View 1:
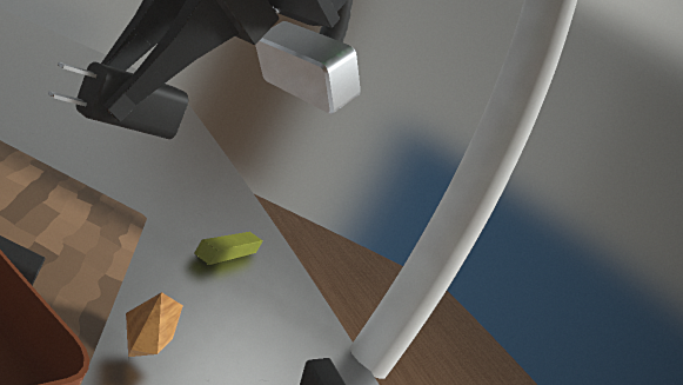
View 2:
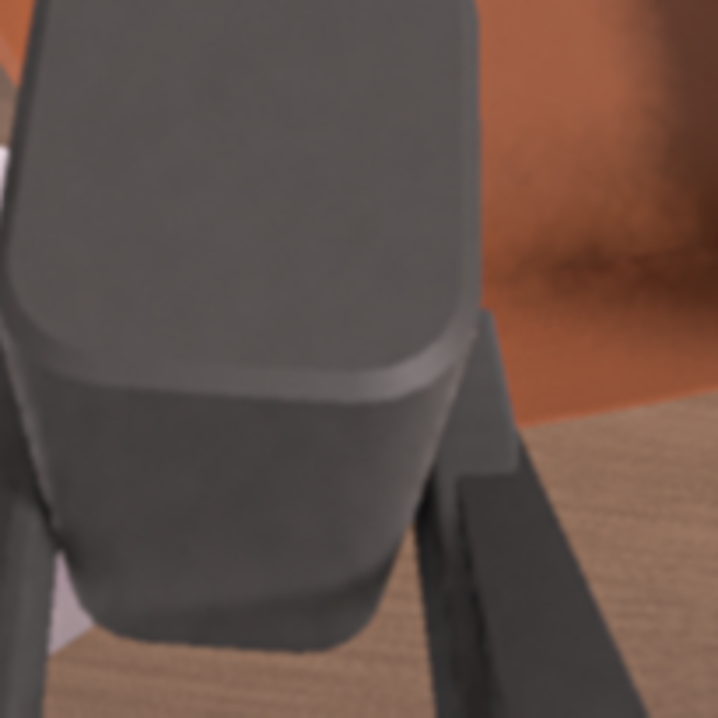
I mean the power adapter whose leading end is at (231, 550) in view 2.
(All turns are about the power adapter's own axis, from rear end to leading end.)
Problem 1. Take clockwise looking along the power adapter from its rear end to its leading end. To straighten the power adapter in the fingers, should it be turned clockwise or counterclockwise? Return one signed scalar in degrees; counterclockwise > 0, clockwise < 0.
4
